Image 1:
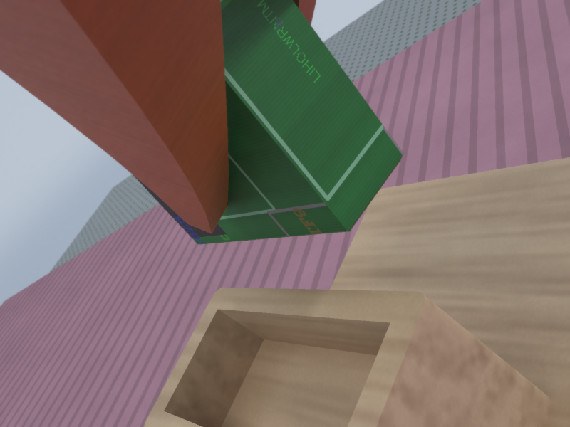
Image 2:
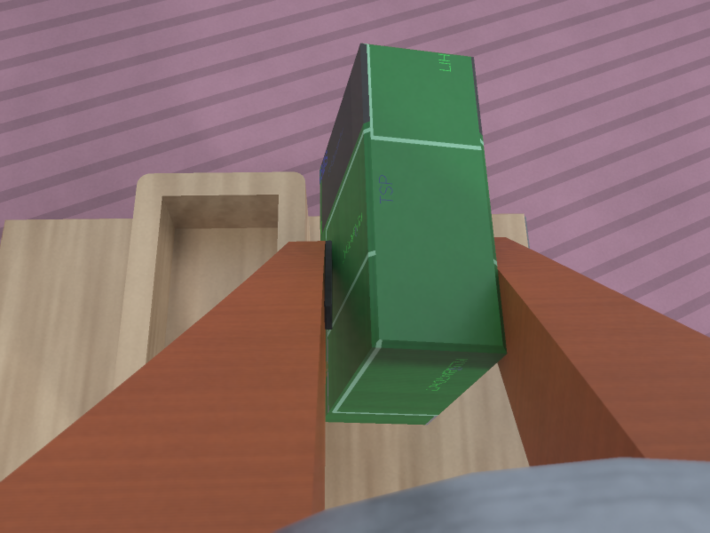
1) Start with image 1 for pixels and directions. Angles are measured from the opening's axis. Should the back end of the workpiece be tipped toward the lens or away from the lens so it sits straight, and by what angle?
Toward the lens, 3°
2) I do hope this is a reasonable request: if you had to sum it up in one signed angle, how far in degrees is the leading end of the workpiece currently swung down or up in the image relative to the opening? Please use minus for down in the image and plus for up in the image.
-11°
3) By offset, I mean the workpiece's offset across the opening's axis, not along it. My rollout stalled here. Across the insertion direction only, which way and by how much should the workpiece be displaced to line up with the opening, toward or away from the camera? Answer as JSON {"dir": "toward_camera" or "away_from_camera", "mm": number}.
{"dir": "toward_camera", "mm": 10.8}
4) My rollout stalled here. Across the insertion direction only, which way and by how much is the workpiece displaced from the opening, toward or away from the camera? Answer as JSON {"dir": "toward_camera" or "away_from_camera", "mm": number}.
{"dir": "away_from_camera", "mm": 10.8}
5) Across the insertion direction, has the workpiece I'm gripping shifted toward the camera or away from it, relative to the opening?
It has shifted away from the camera.
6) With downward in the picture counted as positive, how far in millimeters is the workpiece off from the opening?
-30.8 mm
